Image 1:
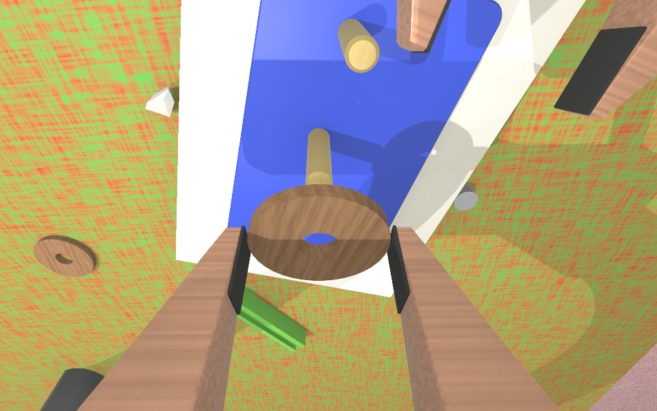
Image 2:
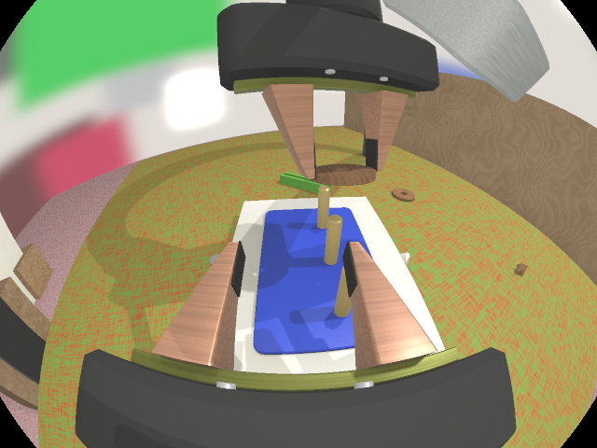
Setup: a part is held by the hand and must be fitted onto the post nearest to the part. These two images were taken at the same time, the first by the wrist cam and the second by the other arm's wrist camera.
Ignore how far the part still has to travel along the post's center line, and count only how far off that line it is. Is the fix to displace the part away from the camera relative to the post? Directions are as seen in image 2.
Yes
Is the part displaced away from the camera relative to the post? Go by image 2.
No
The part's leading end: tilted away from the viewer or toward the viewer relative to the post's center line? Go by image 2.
Toward
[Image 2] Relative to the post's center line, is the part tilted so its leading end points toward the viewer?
Yes
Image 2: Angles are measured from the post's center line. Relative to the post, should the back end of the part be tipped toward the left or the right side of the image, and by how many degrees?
Toward the right side, 5 degrees
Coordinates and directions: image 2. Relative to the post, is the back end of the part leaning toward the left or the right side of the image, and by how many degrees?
Toward the left side, 5 degrees
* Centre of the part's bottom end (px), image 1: (319, 232)
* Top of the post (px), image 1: (319, 184)
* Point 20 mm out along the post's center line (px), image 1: (319, 214)
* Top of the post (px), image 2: (335, 217)
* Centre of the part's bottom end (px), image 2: (342, 176)
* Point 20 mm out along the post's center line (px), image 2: (337, 194)
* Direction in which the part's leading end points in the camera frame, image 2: [0.07, 0.90, 0.43]
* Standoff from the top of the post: 35 mm
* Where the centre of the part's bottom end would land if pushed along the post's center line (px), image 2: (338, 221)
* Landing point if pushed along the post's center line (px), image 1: (318, 174)
